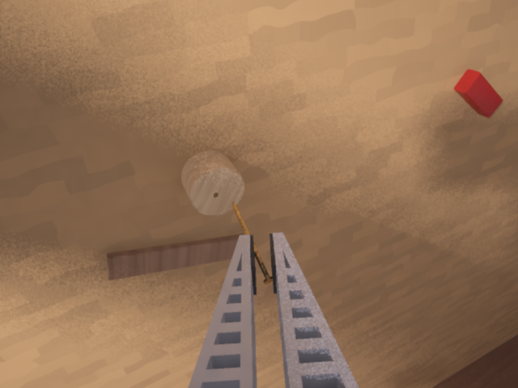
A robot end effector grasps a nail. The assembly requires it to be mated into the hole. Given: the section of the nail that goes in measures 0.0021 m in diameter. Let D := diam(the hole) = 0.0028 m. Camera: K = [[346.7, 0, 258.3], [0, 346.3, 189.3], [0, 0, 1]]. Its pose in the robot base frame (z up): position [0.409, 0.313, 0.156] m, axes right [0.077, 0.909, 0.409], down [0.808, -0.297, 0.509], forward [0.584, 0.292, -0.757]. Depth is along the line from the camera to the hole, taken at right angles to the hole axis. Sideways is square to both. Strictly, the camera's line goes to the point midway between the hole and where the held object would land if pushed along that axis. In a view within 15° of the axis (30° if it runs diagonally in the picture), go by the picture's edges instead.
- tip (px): (232, 201)
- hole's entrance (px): (215, 195)
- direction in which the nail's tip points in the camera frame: [-0.39, -0.75, 0.52]
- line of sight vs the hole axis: 37°
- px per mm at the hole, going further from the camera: 1.6
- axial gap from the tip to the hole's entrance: 8.6 mm
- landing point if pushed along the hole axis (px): (226, 192)

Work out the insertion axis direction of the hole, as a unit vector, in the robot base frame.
[0.00, 0.00, -1.00]

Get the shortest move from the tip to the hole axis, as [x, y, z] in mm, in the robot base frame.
[-0.1, -5.5, 0.0]

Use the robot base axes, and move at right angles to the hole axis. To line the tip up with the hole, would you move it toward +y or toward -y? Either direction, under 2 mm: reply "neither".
-y

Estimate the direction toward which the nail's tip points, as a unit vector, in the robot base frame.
[-0.33, 0.02, -0.94]

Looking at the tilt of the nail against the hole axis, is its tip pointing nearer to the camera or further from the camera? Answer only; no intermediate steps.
nearer

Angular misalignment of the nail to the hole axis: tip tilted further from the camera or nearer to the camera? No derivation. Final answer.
nearer

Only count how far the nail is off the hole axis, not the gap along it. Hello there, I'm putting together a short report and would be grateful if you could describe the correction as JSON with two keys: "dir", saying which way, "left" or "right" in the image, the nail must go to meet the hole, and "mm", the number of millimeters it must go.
{"dir": "left", "mm": 5.2}
